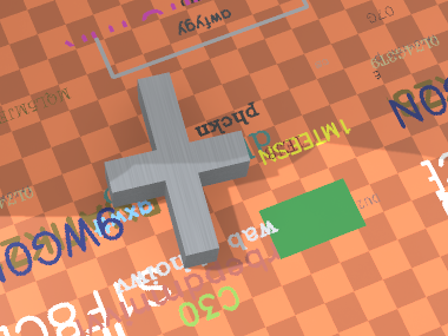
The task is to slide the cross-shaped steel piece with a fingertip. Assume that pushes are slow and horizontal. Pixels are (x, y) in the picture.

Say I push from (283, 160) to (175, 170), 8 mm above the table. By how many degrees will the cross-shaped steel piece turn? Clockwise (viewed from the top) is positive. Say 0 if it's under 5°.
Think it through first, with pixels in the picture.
In the picture, it goes mostly left.
The center of mass is at (176, 169).
The push's line passes through the center of mass.
Pushing left, through the center of mass, slides it with almost no turn.
Answer: 0
